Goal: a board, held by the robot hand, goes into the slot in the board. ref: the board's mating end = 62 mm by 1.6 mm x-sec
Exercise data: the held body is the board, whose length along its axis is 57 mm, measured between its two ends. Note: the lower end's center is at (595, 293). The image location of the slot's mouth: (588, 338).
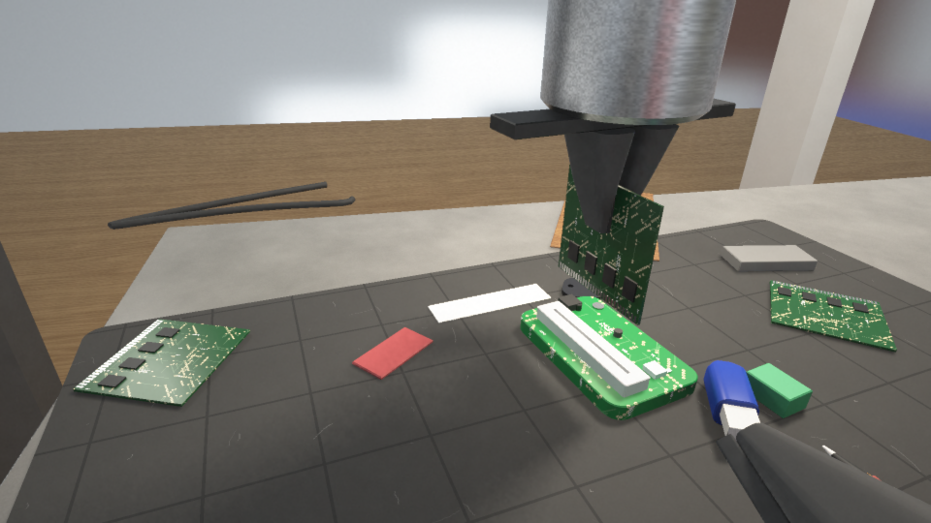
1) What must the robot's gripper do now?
It's lined up and straight, so slide it straight in.
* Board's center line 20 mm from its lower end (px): (600, 257)
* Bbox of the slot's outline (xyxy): [553, 309, 629, 373]
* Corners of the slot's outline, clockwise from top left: (553, 309), (556, 309), (629, 372), (626, 373)
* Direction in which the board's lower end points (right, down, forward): [-0.01, 0.88, 0.47]
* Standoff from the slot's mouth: 2.7 cm
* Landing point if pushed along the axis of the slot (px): (588, 338)
